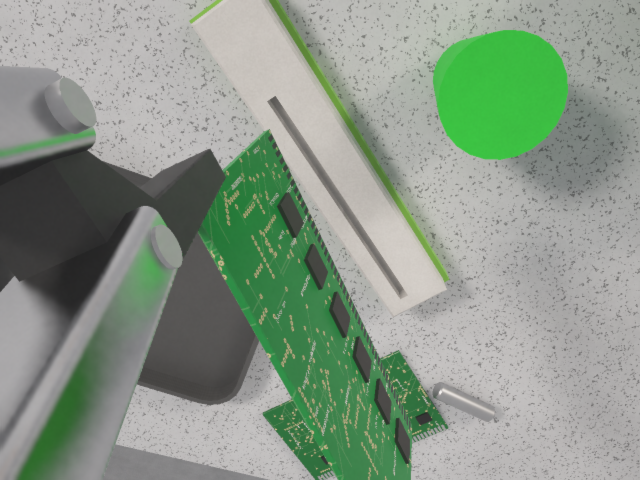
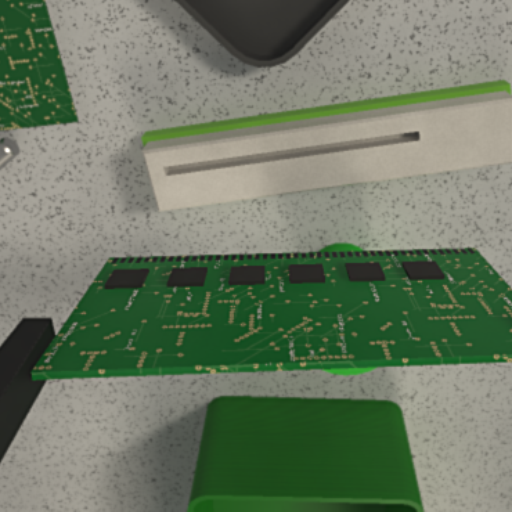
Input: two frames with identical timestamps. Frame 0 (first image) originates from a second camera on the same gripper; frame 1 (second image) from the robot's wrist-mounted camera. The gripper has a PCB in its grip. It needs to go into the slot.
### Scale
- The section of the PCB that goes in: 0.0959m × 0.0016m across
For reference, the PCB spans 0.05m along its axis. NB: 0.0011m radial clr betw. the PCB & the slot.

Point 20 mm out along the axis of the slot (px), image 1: (343, 225)
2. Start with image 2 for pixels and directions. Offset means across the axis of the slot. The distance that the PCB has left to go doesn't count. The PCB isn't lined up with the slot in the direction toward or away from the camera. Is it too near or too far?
Too far
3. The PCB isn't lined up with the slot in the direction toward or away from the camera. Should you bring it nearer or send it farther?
Nearer
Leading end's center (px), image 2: (295, 255)
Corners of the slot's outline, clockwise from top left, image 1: (267, 102), (276, 96), (407, 294), (399, 298)
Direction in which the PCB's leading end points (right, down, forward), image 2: [-0.06, -0.26, 0.96]
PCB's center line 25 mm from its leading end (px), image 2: (300, 300)
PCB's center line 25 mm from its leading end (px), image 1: (332, 348)
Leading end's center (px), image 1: (345, 293)
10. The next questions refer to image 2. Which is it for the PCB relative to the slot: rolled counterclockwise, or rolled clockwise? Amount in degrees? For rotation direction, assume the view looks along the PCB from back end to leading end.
8° clockwise
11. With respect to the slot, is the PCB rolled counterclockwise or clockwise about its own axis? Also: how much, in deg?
8° clockwise
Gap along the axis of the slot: 72.6 mm
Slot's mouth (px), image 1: (342, 205)
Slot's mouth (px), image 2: (290, 153)
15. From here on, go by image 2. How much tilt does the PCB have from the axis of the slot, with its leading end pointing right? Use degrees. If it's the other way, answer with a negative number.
-2
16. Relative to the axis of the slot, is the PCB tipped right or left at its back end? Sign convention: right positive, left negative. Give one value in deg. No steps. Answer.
2
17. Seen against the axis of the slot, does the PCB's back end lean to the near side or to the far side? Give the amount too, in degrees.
8° to the near side
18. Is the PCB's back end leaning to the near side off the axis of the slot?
Yes
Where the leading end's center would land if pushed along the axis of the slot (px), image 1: (343, 199)
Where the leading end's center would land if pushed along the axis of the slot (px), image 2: (296, 156)
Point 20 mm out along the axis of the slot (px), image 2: (289, 174)
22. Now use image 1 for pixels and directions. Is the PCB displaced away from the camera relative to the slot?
No
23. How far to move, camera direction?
2.4 mm away from the camera.
